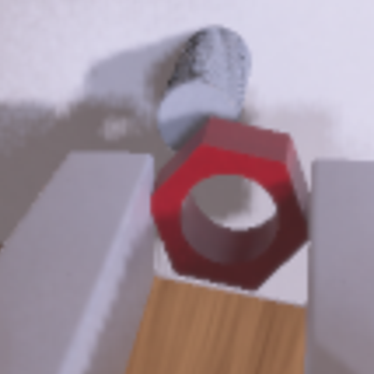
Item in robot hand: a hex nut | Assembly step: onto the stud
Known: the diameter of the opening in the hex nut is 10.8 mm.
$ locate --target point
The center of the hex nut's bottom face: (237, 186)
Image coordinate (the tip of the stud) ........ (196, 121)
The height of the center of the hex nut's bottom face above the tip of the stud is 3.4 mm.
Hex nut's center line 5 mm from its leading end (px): (232, 205)
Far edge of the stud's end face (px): (187, 158)
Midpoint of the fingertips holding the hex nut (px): (231, 220)
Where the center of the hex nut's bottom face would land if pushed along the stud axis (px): (239, 175)
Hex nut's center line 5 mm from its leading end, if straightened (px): (234, 204)
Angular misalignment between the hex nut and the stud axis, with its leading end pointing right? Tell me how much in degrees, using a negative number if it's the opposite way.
2
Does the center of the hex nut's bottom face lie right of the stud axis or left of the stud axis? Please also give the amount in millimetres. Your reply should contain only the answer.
Right, 6.5 mm
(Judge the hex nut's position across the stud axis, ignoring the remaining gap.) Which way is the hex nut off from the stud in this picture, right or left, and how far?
Right, 6.5 mm
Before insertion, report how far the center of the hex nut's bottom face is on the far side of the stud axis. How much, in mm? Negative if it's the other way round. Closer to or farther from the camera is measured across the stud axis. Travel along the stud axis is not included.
5.4
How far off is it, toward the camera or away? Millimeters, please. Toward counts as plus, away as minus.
-5.4 mm
